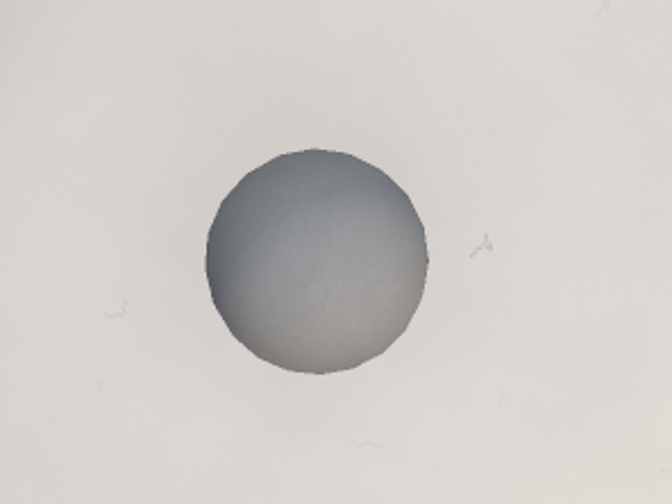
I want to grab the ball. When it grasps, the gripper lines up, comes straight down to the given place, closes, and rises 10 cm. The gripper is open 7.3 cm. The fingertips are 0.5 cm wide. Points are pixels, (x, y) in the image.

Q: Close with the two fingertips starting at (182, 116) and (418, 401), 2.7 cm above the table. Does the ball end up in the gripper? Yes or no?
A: Yes
